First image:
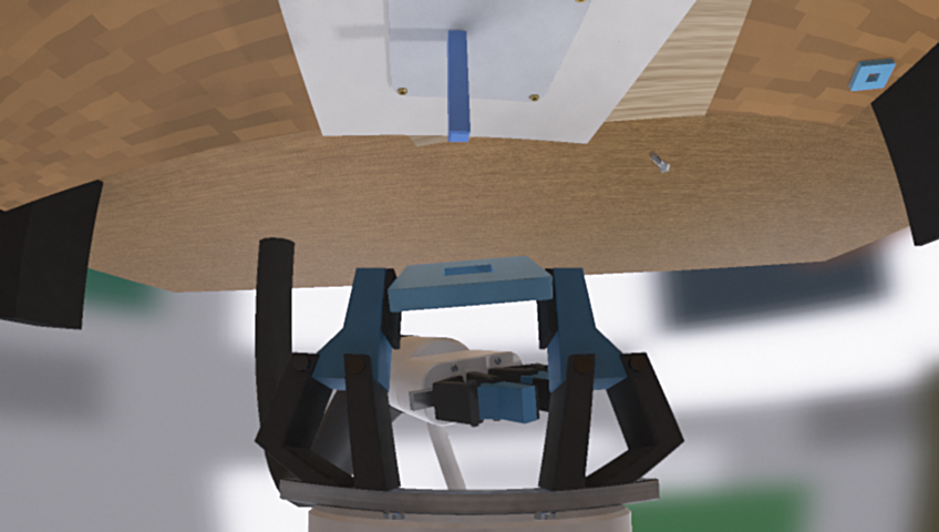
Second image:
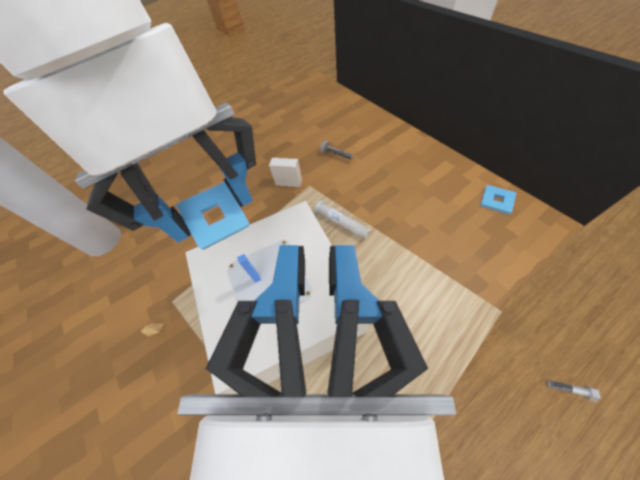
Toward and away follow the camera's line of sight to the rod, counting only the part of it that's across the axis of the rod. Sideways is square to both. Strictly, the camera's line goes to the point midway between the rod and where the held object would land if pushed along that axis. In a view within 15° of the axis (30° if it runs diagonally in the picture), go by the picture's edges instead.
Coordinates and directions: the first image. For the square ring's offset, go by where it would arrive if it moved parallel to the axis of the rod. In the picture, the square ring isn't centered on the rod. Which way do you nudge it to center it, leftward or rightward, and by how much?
Leftward, 1.7 mm

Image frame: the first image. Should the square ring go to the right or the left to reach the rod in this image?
The left

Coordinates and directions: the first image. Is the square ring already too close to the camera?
Yes

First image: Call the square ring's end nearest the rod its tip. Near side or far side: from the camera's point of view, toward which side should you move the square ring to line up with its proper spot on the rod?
Far side

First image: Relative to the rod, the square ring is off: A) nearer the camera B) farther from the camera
A

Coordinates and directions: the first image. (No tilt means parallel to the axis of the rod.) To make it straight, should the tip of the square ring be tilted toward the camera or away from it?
The tip should be tilted 21° away from the camera.

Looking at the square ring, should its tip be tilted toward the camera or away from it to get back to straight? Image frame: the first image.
away

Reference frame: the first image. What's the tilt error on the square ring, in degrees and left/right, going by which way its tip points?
3° left

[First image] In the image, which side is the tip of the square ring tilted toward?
Left

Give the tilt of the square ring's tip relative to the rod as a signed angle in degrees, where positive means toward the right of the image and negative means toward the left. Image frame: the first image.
-3°
